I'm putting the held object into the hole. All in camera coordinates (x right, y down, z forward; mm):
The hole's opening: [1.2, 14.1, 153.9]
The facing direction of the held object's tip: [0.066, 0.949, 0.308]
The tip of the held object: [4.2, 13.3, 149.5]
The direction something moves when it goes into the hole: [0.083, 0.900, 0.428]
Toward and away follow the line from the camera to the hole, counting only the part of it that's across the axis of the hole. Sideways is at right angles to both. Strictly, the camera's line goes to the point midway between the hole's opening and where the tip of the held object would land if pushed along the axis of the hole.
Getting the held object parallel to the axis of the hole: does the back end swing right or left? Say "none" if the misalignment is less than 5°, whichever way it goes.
none
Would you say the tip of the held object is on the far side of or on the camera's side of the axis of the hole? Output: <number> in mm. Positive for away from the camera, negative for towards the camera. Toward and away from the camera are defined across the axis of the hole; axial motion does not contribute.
-3.7
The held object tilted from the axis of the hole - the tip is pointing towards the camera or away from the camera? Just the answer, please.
Towards
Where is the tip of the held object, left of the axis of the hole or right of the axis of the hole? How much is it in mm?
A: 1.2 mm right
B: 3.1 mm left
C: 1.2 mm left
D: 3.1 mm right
D
